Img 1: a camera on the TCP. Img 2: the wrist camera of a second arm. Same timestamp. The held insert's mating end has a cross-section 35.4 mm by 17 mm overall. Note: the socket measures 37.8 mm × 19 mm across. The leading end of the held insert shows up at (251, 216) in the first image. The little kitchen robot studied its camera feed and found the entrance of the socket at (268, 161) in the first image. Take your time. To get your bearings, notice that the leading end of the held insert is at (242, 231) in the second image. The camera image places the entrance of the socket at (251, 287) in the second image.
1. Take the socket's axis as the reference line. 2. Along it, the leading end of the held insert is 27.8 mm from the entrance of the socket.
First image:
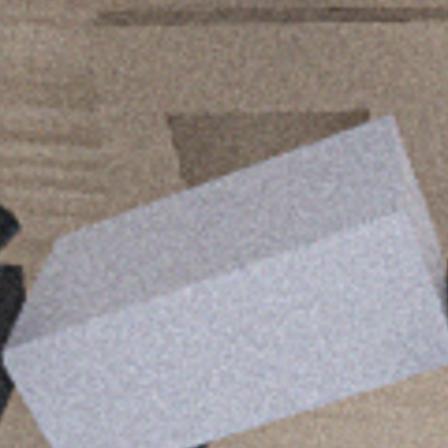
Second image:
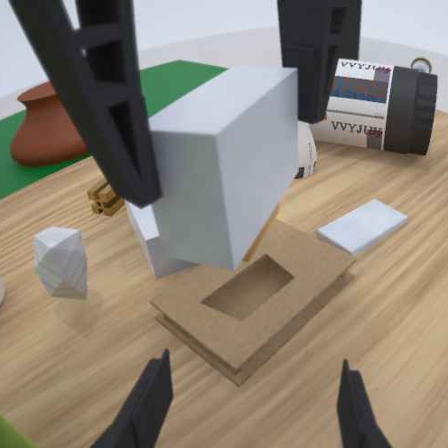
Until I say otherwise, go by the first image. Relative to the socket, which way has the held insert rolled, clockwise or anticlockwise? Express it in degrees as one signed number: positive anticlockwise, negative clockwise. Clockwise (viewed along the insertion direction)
21
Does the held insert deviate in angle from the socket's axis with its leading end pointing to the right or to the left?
Right
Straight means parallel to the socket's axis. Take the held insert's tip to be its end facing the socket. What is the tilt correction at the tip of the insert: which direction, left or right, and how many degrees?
Left, 2°
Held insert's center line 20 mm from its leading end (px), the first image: (243, 265)
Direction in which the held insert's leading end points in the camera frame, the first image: [0.04, -0.46, 0.89]
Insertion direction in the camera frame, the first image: [0.00, -0.46, 0.89]
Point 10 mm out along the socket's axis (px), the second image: (250, 267)
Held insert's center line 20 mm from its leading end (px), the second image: (236, 180)
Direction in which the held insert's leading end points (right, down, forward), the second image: [0.02, 0.73, 0.68]
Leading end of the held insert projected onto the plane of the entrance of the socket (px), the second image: (247, 290)
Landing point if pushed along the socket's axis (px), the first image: (255, 161)
